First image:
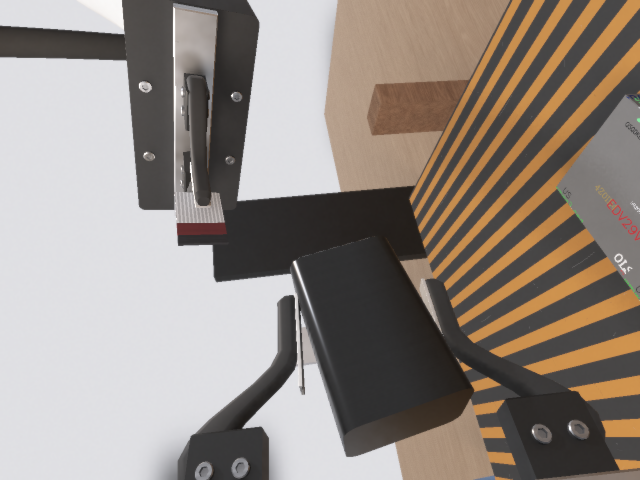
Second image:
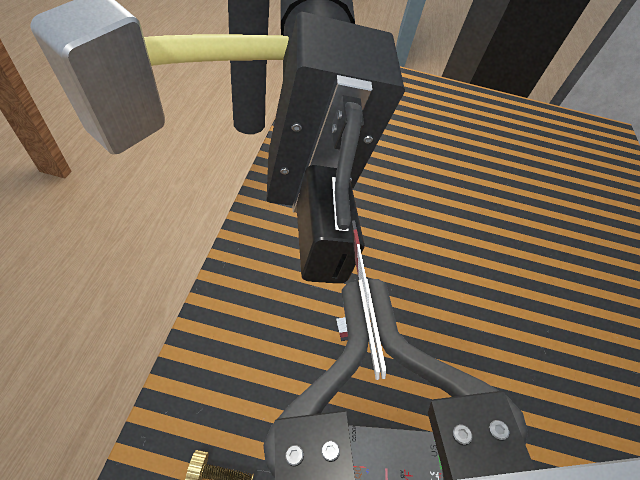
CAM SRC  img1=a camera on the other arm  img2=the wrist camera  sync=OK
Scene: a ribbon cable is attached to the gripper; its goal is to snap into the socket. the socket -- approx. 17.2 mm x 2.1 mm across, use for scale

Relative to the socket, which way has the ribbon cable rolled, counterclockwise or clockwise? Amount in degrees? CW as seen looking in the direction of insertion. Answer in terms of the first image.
counterclockwise, 19.5°

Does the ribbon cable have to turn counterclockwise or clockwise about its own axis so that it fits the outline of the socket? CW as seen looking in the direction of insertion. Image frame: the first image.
clockwise

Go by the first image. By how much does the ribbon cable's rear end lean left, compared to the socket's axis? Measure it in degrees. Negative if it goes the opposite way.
0.0

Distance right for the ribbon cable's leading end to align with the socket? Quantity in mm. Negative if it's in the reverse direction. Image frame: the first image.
42.1

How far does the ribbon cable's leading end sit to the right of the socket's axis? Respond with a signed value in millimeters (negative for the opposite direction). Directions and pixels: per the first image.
-42.1

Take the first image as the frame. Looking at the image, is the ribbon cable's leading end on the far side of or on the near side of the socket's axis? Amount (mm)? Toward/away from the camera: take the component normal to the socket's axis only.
near side, 10.2 mm

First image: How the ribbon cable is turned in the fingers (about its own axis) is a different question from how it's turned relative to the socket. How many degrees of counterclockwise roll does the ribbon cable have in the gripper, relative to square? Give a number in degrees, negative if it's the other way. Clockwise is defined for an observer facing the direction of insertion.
0.0
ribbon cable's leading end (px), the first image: (203, 244)
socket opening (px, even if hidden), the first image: (345, 274)
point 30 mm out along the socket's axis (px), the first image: (319, 215)
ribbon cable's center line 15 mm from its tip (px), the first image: (200, 214)
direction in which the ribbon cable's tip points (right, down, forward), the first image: [0.29, 0.69, -0.66]
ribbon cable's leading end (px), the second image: (354, 237)
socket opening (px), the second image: (339, 266)
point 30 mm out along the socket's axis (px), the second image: (348, 325)
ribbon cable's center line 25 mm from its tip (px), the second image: (366, 300)
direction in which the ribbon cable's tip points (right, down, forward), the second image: [-0.09, -0.74, 0.66]
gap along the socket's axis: 21.4 mm
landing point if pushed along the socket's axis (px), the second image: (345, 194)
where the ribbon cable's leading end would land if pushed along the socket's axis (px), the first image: (210, 294)

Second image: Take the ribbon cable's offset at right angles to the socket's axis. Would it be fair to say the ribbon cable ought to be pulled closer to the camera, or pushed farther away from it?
pushed
